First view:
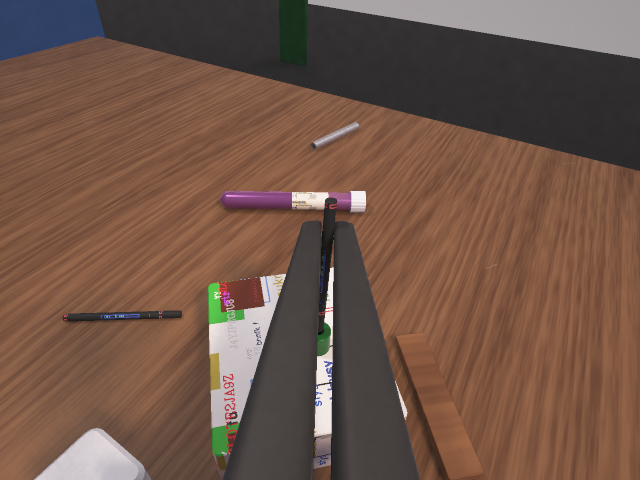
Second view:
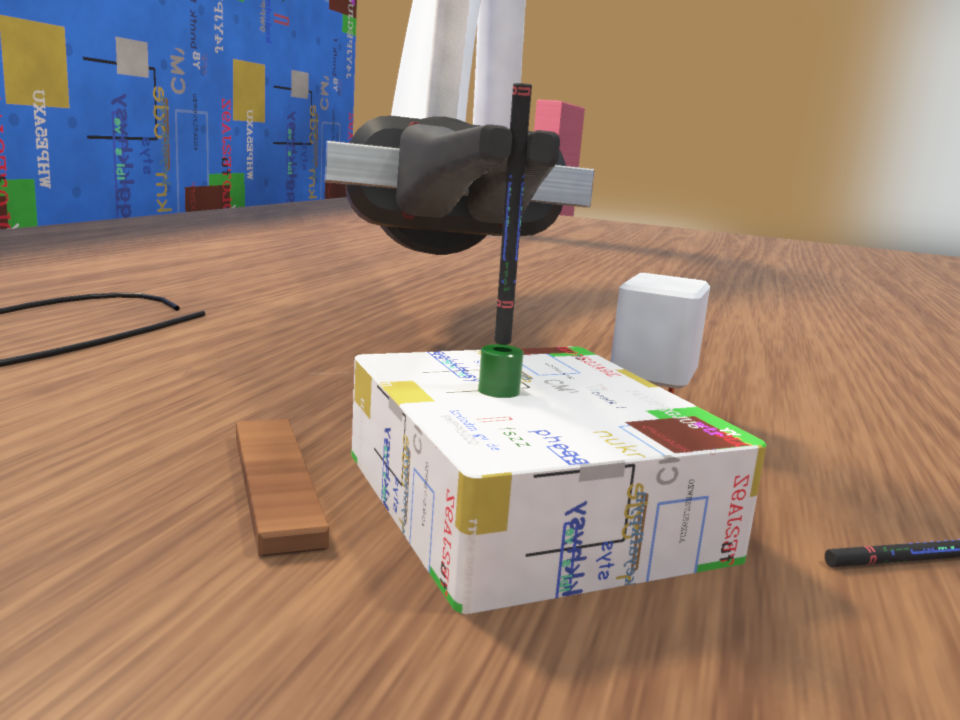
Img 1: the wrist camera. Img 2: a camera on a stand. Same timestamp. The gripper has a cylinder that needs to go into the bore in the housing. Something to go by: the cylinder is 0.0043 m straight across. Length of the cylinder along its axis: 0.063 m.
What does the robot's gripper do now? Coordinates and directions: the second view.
Swing the cylinder's top 7 degrees farther from the camera, pivoting on its tip. Move the cylinder 1 mm closer to the camera. Then slide it straight in.
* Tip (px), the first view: (318, 328)
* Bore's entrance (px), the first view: (318, 330)
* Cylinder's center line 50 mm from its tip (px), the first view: (328, 231)
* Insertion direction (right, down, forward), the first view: [-0.04, 0.76, 0.65]
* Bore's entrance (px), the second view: (502, 349)
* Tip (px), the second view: (502, 342)
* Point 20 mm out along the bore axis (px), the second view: (509, 272)
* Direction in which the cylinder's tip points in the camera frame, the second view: [-0.06, 0.92, 0.38]
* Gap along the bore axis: 2 mm
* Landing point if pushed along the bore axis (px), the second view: (502, 348)
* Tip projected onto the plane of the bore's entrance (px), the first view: (318, 331)
